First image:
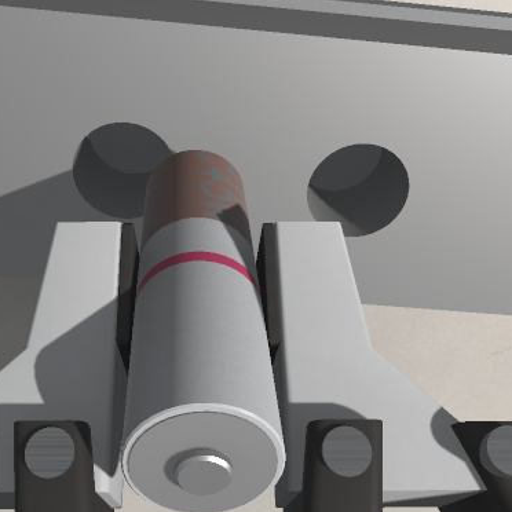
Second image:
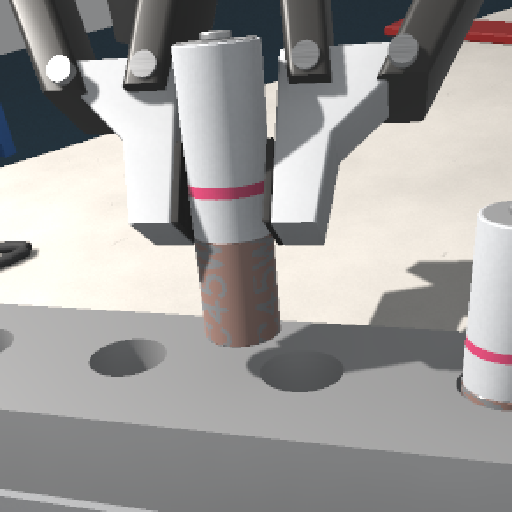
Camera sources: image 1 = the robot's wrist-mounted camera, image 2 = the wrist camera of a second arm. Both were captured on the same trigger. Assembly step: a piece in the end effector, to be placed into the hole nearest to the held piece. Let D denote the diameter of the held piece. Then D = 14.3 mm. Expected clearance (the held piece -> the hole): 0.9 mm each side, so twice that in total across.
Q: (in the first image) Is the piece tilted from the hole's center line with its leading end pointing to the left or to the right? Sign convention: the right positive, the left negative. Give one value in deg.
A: -1

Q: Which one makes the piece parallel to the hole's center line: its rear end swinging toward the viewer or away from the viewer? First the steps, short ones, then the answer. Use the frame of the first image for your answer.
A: Leading end at [194, 193]
50 mm back along its center line: [203, 466]
If it were straight, that would be at [193, 441]
The difference has a component of 24.3 px away from the viewer
At about 8.64 px/mm, that's 24.3 / 8.64 = 2.8 mm
Its rear end leans asin(2.8 / 50) = 3° that way, so its leading end points toward the viewer
=> toward
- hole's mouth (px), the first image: [124, 172]
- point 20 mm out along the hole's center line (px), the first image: [110, 231]
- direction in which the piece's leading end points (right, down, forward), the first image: [-0.02, -0.55, 0.84]
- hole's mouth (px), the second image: [301, 370]
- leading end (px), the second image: [243, 333]
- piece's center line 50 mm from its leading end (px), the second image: [216, 40]
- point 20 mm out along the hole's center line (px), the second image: [297, 273]
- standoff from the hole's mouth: 7.7 mm
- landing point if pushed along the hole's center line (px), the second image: [246, 368]
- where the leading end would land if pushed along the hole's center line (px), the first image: [195, 172]

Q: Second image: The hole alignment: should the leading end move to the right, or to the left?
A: right

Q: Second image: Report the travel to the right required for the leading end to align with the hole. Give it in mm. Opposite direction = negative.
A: 10.7
